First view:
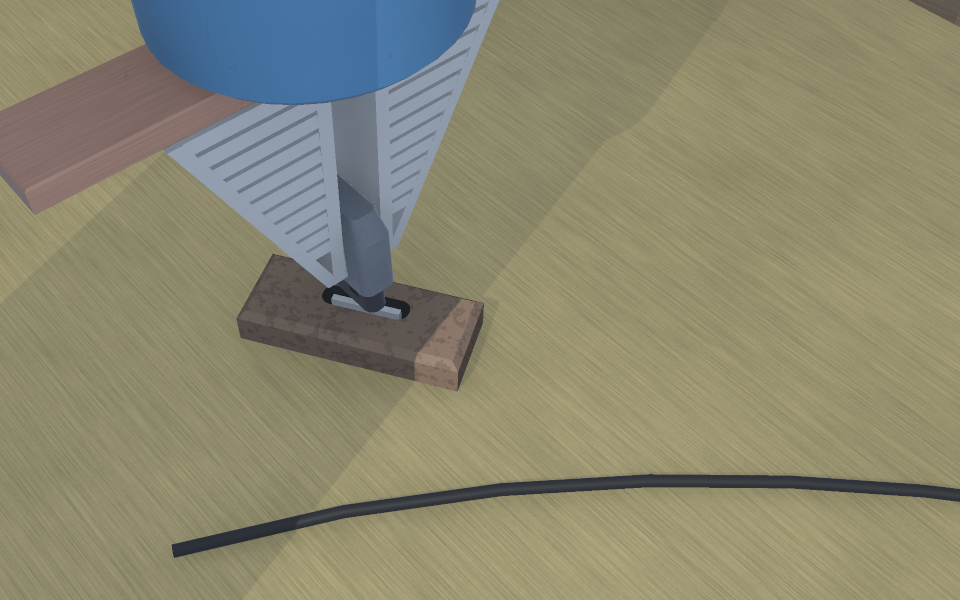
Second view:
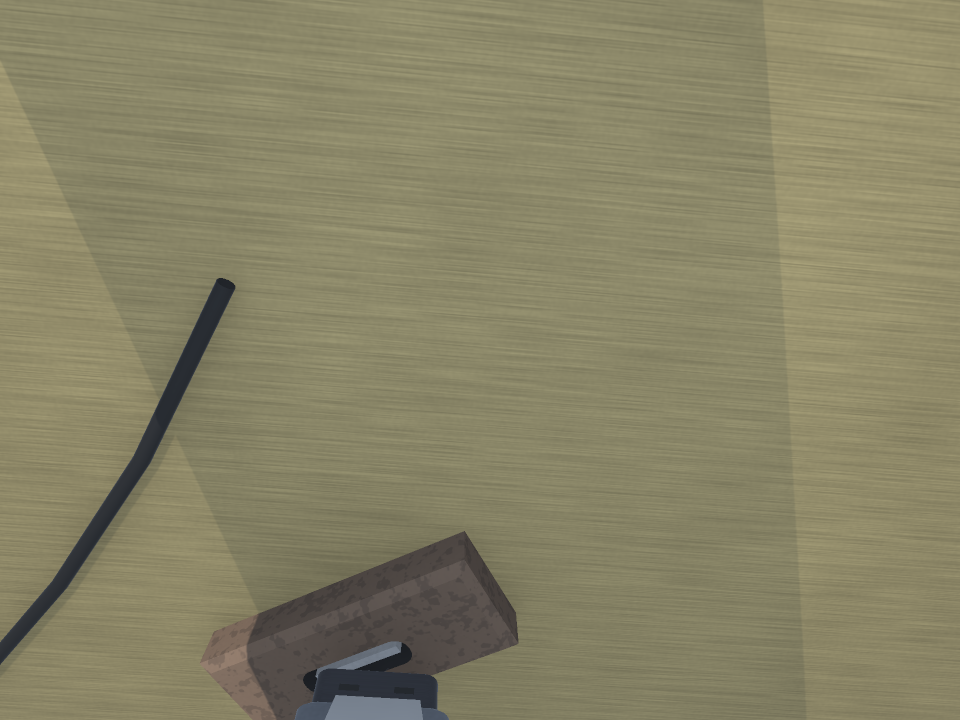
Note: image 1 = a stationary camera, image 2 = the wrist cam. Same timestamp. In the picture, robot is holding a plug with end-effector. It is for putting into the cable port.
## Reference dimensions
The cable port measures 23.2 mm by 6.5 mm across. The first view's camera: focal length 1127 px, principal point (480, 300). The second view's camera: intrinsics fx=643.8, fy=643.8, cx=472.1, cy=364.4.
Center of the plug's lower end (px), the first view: (353, 284)
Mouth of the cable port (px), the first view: (366, 302)
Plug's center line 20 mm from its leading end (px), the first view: (345, 229)
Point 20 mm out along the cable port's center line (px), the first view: (361, 248)
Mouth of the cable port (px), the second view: (356, 667)
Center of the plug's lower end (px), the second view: (378, 681)
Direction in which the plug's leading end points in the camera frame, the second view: [-0.03, -0.39, 0.92]
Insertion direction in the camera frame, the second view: [-0.01, -0.42, 0.91]
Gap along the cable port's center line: 3.2 mm
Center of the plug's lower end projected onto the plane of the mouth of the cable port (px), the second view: (380, 667)
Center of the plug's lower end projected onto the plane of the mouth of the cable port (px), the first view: (353, 293)
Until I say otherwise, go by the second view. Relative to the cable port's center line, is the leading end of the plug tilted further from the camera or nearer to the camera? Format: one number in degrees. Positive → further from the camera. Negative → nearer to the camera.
+2
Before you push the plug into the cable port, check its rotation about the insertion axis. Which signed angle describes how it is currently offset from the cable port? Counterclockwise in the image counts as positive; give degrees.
-33°
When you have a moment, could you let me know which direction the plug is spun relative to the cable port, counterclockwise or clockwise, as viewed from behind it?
Clockwise
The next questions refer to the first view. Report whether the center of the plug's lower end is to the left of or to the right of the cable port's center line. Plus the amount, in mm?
2.9 mm left
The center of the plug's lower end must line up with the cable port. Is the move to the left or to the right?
Right
